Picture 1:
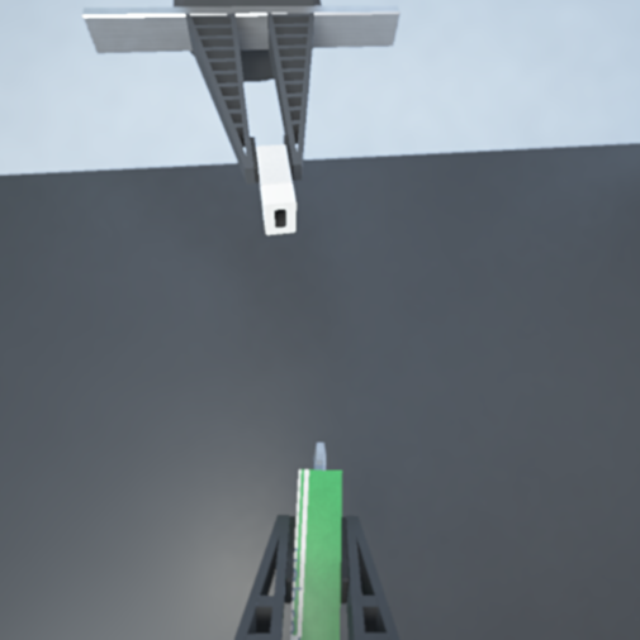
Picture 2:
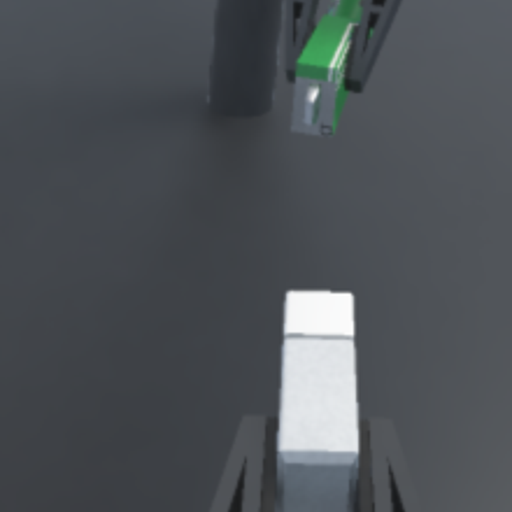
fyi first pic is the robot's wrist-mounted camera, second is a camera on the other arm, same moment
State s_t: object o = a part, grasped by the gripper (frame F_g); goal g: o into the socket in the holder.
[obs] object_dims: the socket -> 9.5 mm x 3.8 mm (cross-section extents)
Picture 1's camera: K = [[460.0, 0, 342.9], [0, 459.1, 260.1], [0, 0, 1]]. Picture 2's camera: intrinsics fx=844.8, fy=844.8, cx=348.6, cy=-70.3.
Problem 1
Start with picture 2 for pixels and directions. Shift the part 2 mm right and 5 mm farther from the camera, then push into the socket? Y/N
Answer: No. That move goes the wrong way. Tilt the part's back end 11° left and 7° closer to the camera, pivoting on its tip. Move the part 2 mm right and 5 mm closer to the camera. Then push it straight in.
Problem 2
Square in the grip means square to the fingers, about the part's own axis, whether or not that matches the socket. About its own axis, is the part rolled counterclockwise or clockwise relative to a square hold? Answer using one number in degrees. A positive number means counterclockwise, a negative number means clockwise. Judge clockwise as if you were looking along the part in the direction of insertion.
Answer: 0
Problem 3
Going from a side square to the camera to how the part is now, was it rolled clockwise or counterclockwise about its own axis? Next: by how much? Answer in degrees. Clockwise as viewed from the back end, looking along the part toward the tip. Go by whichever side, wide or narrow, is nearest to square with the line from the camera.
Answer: Clockwise, 18°
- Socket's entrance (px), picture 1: x=280, y=218
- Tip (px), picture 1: x=320, y=443
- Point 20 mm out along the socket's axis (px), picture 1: x=289, y=275
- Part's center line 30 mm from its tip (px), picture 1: x=314, y=597
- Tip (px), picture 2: x=308, y=112
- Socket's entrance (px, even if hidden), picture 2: x=316, y=333
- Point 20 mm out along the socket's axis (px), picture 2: x=317, y=234
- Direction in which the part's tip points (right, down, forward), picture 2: [-0.16, 0.23, -0.96]
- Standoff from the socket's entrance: 64 mm
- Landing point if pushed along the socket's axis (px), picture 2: x=301, y=363
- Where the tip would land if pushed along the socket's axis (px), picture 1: x=286, y=229
